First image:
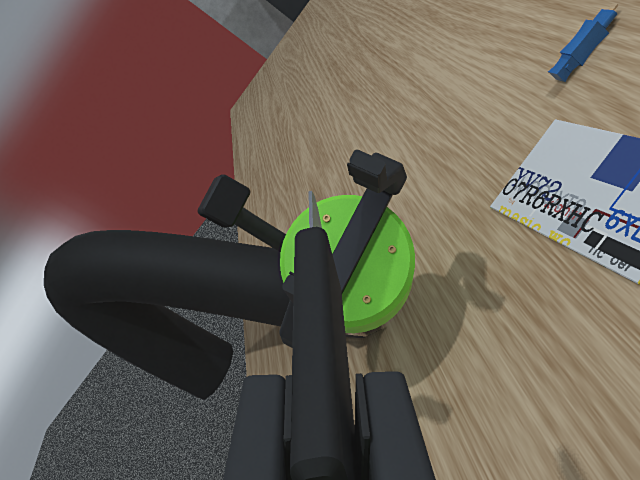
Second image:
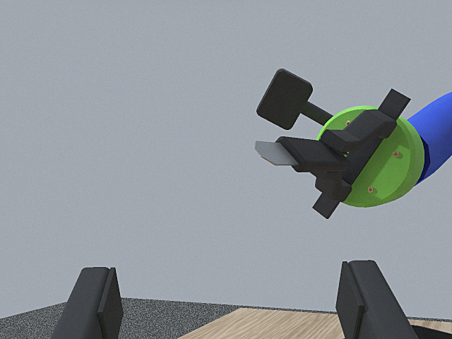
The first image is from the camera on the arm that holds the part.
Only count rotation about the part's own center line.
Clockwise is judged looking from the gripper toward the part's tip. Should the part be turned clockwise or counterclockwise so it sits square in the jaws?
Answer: clockwise
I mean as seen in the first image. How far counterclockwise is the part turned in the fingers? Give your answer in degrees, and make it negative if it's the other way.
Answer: +12
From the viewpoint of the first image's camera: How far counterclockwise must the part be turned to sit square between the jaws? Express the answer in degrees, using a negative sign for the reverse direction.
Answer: -12
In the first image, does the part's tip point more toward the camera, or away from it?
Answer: away
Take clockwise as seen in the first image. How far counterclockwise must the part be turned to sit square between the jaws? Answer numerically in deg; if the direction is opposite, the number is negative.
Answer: -12
